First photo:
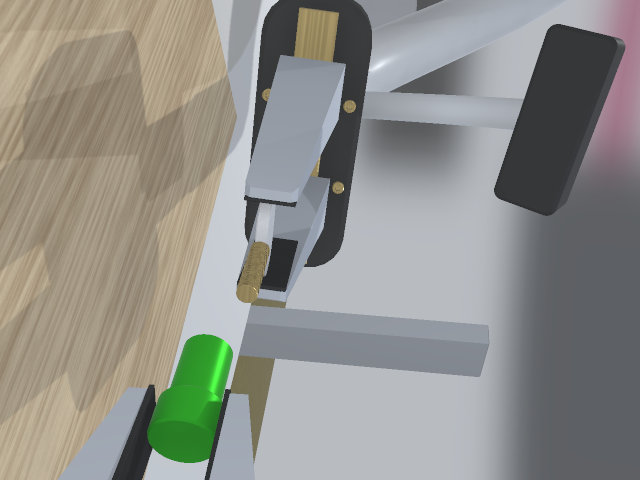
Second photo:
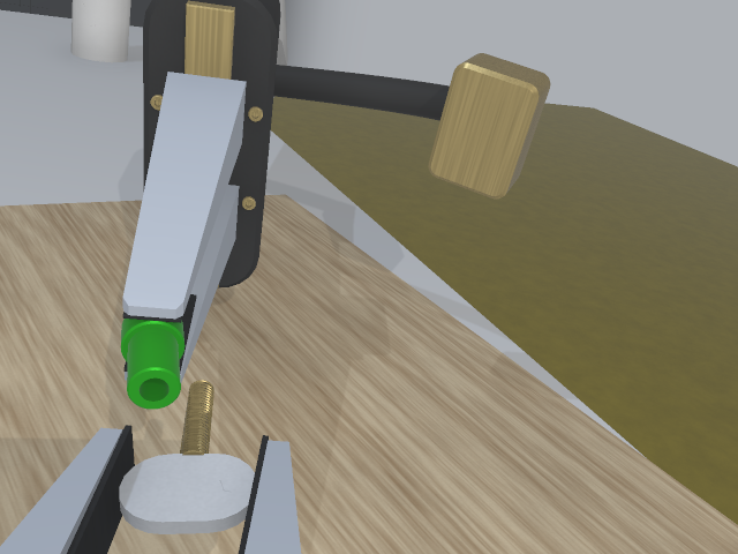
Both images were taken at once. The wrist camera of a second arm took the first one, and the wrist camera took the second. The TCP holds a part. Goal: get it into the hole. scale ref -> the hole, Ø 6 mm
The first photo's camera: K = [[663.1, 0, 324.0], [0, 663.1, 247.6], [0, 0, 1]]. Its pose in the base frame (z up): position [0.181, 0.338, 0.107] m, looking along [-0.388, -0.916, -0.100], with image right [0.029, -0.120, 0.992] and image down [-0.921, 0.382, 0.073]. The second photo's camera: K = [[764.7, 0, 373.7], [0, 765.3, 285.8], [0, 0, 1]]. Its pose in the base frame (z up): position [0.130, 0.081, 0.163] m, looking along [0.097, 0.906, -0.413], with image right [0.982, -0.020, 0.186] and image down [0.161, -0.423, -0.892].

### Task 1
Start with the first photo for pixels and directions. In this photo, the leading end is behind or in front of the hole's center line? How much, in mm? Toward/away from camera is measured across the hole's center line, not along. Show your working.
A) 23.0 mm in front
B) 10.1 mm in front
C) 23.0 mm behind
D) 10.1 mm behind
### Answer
The first photo: leading end at (246, 294), hole at (208, 350)
The second photo: leading end at (201, 389), hole at (154, 389)
Let g be the gap along the axis, d the offset away from the first photo's camera, and s the offset to the right in the first photo
s ≈ 4.8 mm
In the first photo it looks 13.9 mm out along the axis: 0.74 g - 0.67 d + 0.01 s = 13.9
In the second photo it looks 9.0 mm across the axis (right is positive): -0.98 d - 0.19 s = 9.0
Solving: g = 9.6 mm, d = -10.1 mm
So: B
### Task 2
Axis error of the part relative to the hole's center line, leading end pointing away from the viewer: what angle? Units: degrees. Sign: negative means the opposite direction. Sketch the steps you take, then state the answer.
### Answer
Leading end at (246, 294)
30 mm back along its center line: (265, 231)
If it were straight, that would be at (265, 217)
The difference has a component of 12.4 px away from the viewer
At about 3.1 px/mm, that's 12.4 / 3.1 = 4.0 mm
Its rear end leans asin(4.0 / 30) = 8° that way, so its leading end points toward the viewer
So: -8
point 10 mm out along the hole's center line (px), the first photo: (217, 319)
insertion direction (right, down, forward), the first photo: [-0.07, 0.60, -0.79]
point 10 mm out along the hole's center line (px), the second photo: (155, 420)
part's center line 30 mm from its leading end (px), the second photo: (188, 501)
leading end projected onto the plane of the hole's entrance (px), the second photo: (198, 361)
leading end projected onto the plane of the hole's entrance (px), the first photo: (239, 324)
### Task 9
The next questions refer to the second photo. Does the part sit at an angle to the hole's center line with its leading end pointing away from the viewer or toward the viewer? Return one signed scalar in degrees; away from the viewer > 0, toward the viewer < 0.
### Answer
1
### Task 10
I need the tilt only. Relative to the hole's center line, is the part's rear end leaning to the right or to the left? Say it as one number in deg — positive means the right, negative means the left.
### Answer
-8
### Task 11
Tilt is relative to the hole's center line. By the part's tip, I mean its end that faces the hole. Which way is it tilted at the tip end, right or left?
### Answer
right
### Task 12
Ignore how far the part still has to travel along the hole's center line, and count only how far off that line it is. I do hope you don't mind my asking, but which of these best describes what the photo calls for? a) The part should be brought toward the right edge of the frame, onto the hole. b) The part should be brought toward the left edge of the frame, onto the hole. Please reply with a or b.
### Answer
b
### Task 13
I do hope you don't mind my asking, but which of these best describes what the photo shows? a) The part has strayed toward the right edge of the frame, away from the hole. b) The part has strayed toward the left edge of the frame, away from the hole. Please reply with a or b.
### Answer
a
